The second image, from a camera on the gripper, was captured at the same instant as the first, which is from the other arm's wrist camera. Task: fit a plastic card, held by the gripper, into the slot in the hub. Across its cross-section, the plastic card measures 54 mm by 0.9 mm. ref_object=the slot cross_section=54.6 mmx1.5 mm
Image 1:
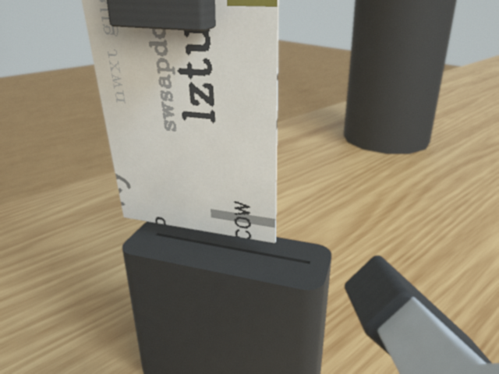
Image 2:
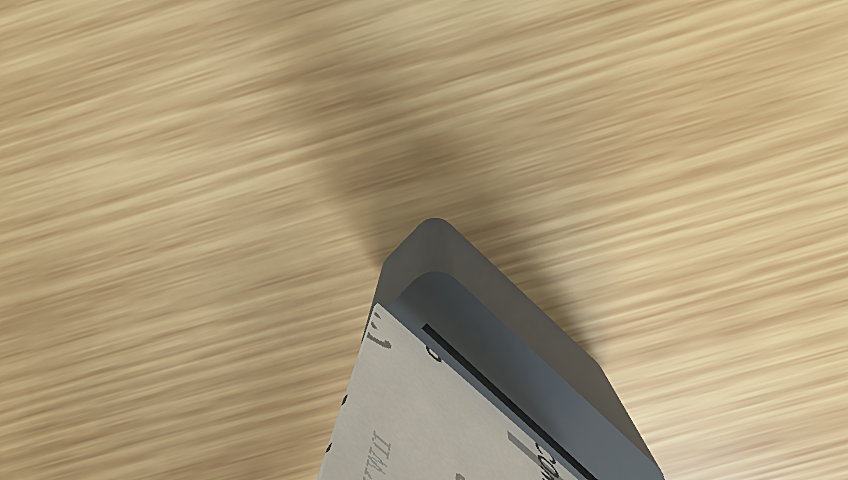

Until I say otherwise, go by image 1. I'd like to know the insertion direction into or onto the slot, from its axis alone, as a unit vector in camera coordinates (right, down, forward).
[0.00, 0.90, 0.44]
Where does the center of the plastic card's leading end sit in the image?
[196, 229]
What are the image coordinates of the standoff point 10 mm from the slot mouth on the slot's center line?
[228, 221]
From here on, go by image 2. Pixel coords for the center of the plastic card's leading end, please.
[481, 397]
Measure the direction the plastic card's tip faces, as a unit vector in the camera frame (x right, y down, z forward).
[0.05, -0.24, 0.97]
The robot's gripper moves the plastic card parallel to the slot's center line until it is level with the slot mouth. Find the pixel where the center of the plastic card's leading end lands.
[479, 384]
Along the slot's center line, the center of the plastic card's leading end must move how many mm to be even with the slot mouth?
6 mm
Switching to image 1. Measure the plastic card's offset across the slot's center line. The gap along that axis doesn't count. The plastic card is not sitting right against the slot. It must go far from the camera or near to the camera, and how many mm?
Near to the camera, by 3 mm.
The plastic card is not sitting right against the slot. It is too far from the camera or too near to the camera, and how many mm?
Too far from the camera, by 3 mm.
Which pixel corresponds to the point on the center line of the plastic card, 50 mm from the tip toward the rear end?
[181, 79]
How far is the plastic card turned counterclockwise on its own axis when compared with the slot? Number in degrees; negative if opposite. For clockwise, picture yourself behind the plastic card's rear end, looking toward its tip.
1
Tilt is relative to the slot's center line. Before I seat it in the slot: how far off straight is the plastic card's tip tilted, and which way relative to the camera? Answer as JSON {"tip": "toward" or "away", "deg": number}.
{"tip": "away", "deg": 3}
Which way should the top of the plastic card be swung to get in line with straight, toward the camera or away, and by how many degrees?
Away from the camera, 3°
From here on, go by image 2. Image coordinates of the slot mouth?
[522, 416]
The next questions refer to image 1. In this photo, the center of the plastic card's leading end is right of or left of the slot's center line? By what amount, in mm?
Left, 10 mm
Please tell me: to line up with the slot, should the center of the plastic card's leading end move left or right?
Right
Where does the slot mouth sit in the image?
[228, 247]
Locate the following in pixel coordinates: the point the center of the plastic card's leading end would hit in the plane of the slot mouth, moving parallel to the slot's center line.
[197, 243]
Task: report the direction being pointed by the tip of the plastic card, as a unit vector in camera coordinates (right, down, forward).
[0.02, 0.87, 0.49]
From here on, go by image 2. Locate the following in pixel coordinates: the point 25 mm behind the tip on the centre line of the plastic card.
[485, 467]
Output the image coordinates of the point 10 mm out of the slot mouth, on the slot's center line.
[529, 439]
